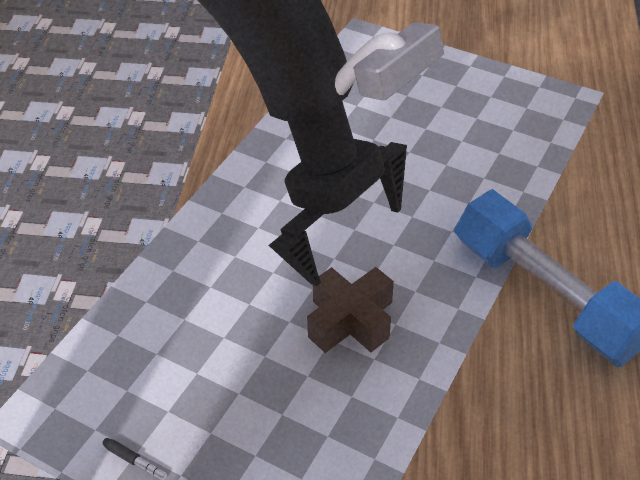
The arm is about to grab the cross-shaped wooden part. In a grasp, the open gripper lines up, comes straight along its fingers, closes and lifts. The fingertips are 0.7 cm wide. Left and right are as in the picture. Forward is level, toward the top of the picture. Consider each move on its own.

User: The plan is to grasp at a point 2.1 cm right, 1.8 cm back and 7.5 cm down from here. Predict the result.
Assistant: It's held firmly, and lifts cleanly.

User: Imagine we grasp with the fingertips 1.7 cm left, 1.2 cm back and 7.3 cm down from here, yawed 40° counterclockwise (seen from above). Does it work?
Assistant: Yes

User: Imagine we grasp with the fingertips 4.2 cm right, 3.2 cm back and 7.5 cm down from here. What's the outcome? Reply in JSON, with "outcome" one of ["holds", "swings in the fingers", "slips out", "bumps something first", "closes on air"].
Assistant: {"outcome": "slips out"}

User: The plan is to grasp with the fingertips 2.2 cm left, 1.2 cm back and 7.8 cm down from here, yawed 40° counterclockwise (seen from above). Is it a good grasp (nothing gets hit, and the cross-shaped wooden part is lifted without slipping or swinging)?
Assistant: Yes

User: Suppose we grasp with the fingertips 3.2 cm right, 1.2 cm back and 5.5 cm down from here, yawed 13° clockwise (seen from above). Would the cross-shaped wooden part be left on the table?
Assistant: Yes.

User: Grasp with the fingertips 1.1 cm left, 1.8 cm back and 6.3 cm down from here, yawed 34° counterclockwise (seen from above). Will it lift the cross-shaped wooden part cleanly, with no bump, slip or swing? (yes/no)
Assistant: yes
